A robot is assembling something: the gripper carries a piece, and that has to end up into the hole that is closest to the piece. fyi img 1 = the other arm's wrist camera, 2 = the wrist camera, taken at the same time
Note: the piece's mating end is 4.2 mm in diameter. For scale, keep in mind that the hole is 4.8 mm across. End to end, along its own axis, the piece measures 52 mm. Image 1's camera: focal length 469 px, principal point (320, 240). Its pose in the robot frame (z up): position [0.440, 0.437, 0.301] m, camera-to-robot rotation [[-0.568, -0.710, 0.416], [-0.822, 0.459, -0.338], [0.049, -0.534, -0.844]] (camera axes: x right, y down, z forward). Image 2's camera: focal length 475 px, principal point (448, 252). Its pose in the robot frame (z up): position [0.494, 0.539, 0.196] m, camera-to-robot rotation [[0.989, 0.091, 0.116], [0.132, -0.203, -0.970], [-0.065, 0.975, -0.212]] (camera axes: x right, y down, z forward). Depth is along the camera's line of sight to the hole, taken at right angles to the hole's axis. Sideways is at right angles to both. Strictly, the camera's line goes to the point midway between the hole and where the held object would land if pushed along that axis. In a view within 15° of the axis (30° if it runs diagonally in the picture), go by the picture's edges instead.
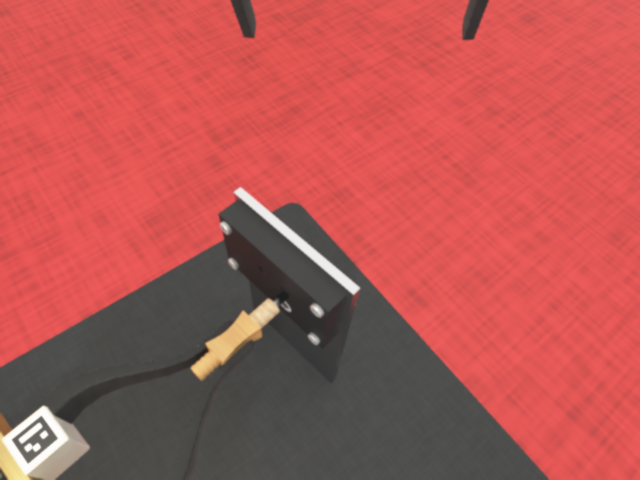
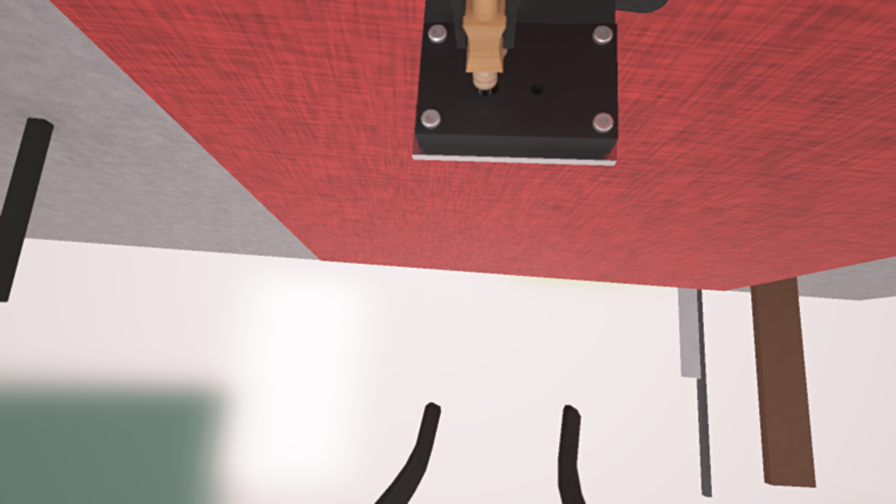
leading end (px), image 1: (286, 294)
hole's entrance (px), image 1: (284, 290)
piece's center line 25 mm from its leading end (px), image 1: (245, 330)
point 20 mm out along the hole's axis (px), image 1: (252, 318)
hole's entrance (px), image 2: (492, 88)
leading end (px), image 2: (485, 91)
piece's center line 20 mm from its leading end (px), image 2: (485, 57)
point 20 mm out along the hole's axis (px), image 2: (494, 53)
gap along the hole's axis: 1.4 mm
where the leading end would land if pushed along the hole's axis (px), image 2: (485, 93)
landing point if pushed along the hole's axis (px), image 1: (288, 292)
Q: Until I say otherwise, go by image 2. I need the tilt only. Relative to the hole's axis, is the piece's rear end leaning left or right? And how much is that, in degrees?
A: 0 deg
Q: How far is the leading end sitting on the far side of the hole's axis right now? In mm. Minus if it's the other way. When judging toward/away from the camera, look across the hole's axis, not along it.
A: -2.3
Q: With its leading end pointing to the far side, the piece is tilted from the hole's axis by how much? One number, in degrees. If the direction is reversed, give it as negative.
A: 0
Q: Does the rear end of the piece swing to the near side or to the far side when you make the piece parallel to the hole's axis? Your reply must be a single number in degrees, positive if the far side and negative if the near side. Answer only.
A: 0
